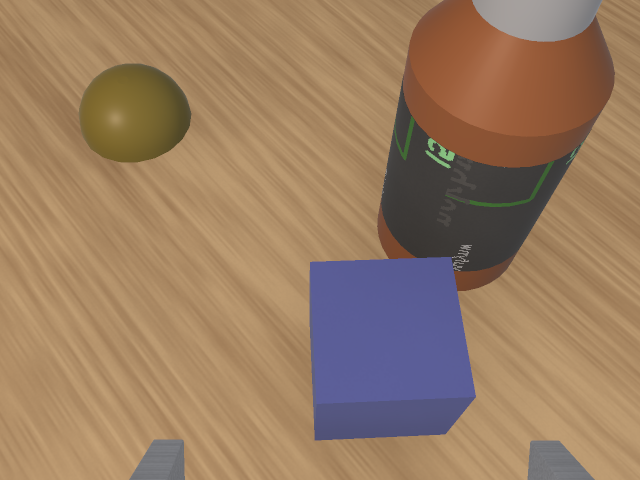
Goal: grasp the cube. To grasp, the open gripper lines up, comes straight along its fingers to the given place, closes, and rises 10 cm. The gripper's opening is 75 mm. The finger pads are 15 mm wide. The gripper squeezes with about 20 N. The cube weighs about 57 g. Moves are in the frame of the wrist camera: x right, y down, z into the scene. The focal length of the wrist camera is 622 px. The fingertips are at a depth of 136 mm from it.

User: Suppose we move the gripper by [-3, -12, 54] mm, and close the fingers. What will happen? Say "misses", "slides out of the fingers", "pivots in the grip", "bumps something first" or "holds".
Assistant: holds

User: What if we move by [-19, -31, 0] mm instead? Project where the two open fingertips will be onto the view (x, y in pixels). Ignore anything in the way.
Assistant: [98, 327] and [442, 329]
